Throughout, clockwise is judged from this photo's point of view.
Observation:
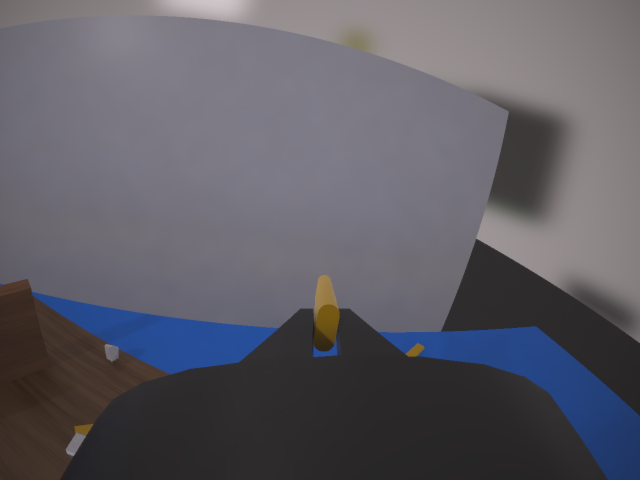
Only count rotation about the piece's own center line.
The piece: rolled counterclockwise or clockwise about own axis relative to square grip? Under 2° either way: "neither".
clockwise
